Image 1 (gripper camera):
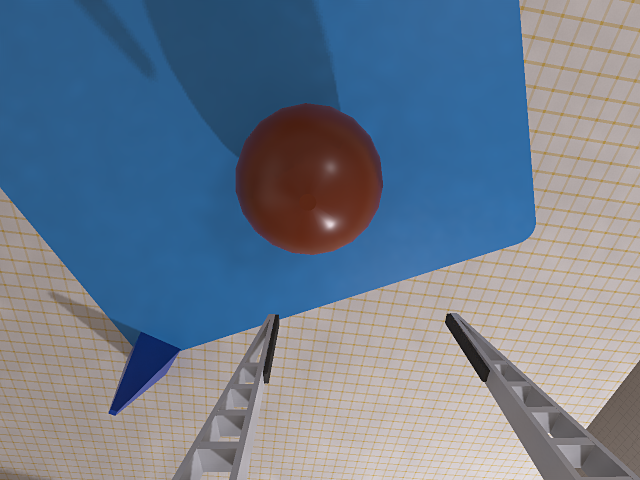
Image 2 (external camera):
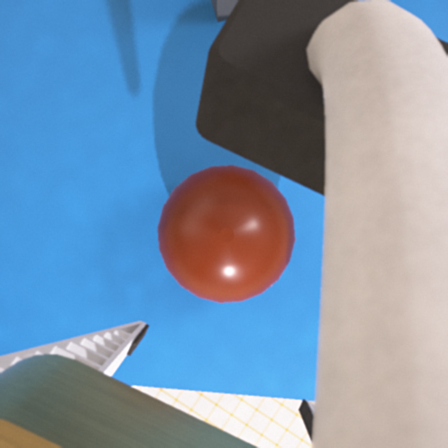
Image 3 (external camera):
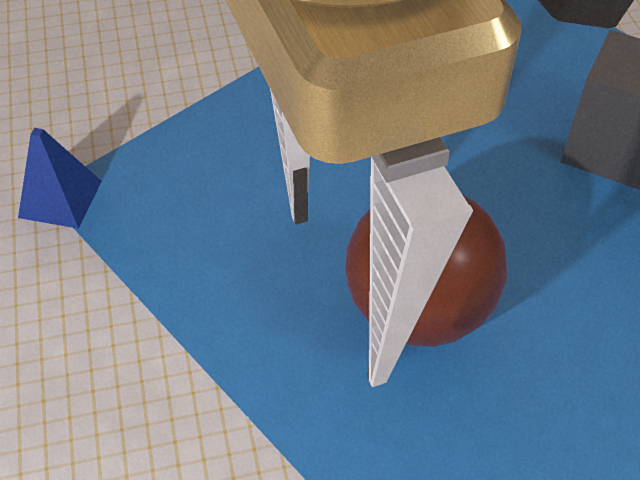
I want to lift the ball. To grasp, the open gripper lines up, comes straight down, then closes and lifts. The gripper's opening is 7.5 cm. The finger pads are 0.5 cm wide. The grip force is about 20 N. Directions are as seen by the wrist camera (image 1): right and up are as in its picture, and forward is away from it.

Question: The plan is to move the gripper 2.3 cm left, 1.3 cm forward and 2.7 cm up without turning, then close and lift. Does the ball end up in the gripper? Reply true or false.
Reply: false

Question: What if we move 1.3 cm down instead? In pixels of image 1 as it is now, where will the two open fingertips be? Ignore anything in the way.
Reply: [279, 348] and [445, 347]
